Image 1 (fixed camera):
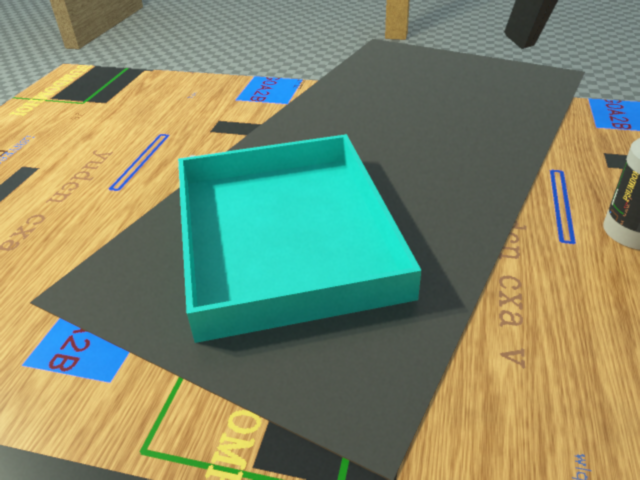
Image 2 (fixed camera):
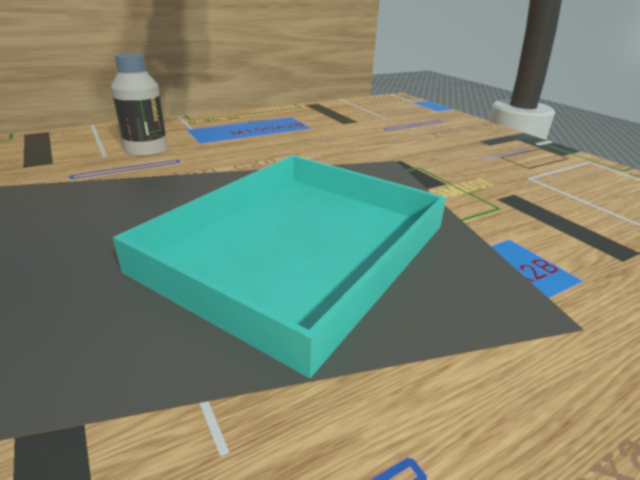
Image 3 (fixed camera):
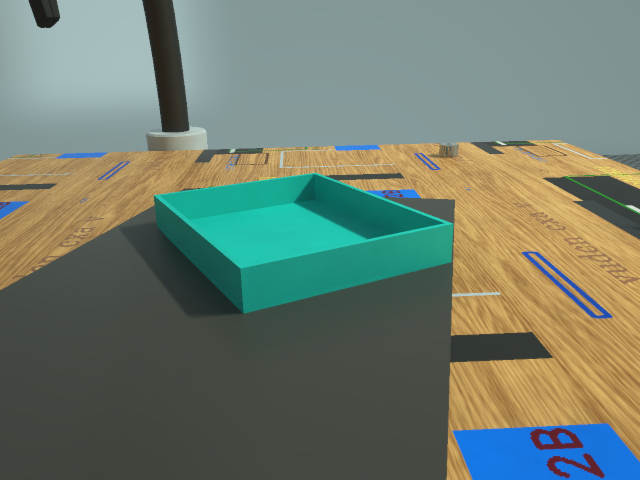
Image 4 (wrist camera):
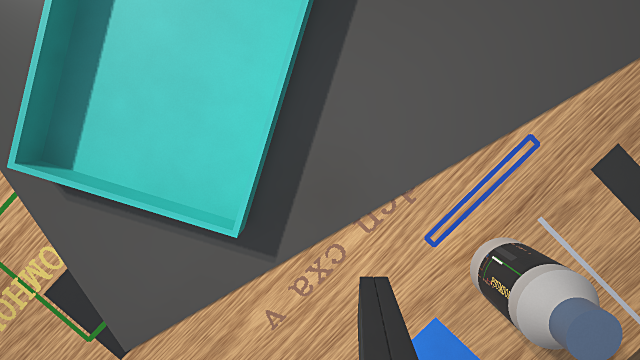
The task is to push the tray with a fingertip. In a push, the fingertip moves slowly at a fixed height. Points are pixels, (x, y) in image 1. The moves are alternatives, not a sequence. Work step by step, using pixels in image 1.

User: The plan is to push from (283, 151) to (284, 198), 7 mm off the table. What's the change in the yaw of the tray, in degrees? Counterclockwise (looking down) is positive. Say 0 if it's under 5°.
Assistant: Center of mass: (284, 227)
Looking along the push, its line passes 1 mm left of the center of mass.
That leaves almost no lever to turn it.
Answer: 0

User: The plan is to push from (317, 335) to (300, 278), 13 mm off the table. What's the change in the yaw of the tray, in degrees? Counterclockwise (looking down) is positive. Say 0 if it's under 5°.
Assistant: Center of mass: (284, 227)
The line of the push goes through the center of mass.
That leaves almost no lever to turn it.
Answer: 0
